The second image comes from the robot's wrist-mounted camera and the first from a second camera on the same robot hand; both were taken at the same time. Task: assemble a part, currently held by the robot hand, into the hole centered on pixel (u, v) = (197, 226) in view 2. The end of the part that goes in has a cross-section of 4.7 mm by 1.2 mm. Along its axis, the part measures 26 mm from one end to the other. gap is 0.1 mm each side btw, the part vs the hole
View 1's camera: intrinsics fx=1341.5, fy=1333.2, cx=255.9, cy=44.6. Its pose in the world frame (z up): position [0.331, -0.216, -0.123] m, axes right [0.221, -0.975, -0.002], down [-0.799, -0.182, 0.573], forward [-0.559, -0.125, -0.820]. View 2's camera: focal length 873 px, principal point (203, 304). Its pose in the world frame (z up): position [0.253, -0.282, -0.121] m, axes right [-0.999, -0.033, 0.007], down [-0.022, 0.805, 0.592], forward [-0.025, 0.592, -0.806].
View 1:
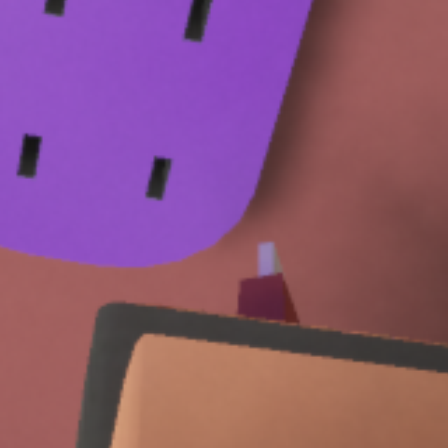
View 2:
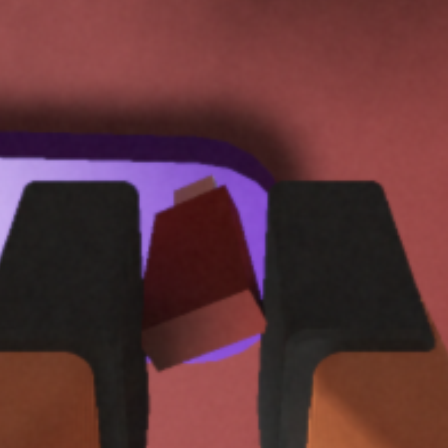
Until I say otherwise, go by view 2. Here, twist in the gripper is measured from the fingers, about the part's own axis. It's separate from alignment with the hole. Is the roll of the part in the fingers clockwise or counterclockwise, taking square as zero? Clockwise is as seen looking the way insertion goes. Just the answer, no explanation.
counterclockwise
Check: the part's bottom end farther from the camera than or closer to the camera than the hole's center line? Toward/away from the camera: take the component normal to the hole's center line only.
closer
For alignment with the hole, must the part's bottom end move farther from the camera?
yes
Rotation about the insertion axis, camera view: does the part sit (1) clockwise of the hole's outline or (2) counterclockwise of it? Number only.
2
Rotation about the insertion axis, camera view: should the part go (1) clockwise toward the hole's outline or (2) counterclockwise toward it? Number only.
1
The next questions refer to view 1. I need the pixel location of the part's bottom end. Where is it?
(272, 260)
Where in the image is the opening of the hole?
(158, 178)
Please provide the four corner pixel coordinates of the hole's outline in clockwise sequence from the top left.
(155, 157), (171, 160), (161, 199), (146, 197)
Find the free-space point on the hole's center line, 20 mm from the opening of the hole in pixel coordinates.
(143, 345)
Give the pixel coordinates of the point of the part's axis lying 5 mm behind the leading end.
(272, 304)
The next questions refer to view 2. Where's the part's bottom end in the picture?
(195, 186)
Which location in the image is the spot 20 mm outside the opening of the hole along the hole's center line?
(197, 323)
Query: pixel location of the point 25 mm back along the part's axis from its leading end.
(201, 323)
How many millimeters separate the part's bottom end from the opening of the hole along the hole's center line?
8.7 mm
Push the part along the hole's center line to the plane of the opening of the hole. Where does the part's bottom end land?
(195, 151)
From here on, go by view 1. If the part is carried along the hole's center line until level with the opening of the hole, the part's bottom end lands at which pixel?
(271, 193)
